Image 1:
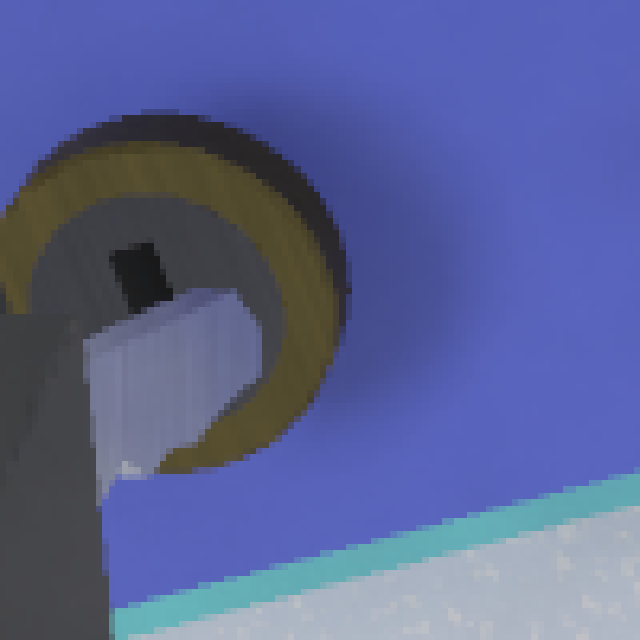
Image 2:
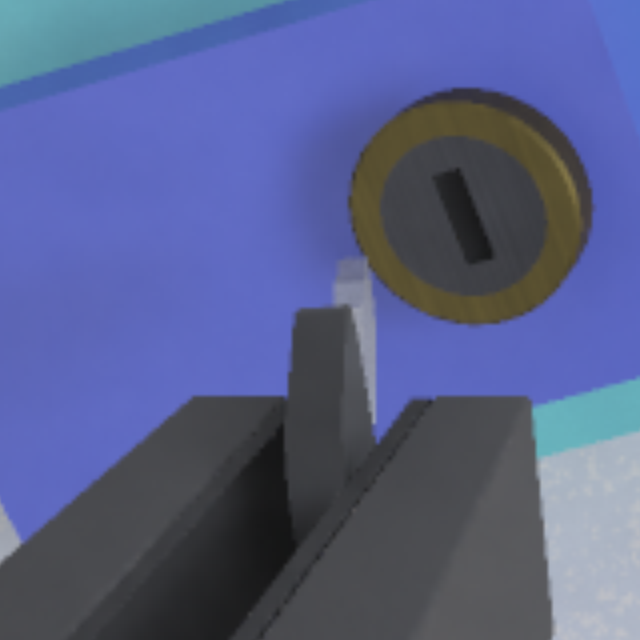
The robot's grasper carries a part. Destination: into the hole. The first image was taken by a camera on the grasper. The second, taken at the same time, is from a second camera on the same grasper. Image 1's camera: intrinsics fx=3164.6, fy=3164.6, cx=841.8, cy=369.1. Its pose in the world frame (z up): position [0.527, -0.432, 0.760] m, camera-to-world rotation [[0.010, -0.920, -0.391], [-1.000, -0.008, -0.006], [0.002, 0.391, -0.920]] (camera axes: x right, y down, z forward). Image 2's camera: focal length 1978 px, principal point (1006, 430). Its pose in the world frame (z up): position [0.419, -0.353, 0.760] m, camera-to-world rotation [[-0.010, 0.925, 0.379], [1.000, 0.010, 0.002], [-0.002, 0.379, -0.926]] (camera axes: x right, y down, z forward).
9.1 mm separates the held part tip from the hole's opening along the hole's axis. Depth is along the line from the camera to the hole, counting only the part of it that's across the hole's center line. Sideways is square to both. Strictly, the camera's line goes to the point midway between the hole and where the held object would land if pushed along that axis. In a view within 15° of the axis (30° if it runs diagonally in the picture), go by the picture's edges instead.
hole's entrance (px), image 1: (156, 314)
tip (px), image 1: (243, 350)
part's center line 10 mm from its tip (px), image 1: (150, 398)
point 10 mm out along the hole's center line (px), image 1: (117, 389)
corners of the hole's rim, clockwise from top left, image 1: (107, 253), (152, 240), (205, 374), (161, 386)
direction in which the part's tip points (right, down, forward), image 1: [0.26, -0.23, 0.94]
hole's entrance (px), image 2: (464, 217)
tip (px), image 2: (355, 271)
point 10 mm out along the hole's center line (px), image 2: (430, 253)
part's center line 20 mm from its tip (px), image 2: (351, 397)
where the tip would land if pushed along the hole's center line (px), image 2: (389, 237)
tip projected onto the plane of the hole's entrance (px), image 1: (273, 283)
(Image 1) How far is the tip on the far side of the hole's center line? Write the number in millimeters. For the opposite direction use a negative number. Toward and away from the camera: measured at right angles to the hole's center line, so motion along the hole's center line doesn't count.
-4.4
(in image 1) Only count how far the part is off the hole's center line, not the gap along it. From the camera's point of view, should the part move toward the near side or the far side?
Toward the far side.
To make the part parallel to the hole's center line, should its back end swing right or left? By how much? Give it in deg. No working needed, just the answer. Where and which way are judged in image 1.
17.5° right
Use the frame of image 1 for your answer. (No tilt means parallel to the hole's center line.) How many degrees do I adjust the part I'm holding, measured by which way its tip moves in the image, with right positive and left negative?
-17.5°
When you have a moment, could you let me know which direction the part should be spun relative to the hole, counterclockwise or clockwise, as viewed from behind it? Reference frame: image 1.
Counterclockwise
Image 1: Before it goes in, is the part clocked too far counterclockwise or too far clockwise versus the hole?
clockwise
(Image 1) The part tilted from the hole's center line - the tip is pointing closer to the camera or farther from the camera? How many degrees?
0.8° farther
